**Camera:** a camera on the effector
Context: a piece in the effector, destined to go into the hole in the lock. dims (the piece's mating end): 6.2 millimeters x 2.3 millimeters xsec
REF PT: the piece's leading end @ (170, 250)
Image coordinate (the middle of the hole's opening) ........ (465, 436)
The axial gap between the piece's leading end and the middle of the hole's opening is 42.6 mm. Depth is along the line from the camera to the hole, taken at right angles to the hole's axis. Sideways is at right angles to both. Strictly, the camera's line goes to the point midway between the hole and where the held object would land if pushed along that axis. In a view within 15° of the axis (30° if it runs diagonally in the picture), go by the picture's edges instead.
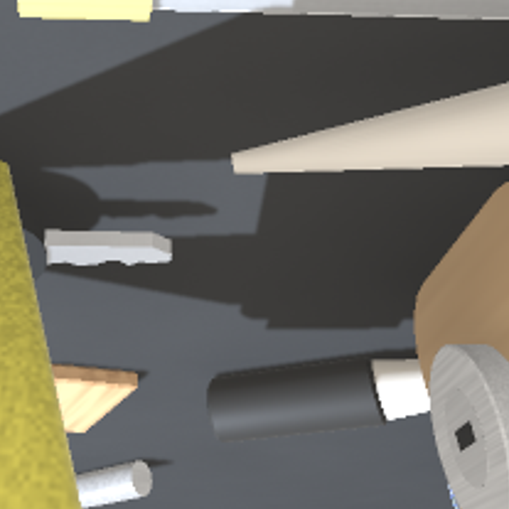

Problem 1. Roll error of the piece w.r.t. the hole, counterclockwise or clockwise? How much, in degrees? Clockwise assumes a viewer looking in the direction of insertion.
3° counterclockwise

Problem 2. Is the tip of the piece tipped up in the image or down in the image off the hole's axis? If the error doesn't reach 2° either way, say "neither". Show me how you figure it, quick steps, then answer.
Tip at (170, 250)
20 mm back along its center line: (36, 247)
If it were straight, that would be at (36, 250)
The difference has a component of 1.9 px up in the image
At about 7.18 px/mm, that's 1.9 / 7.18 = 0.3 mm
Its rear end leans asin(0.3 / 20) = 1° that way, so its tip points down in the image
=> neither

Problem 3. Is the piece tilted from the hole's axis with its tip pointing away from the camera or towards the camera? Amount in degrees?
2° away
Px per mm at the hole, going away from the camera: 3.2
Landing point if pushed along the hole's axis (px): (455, 250)
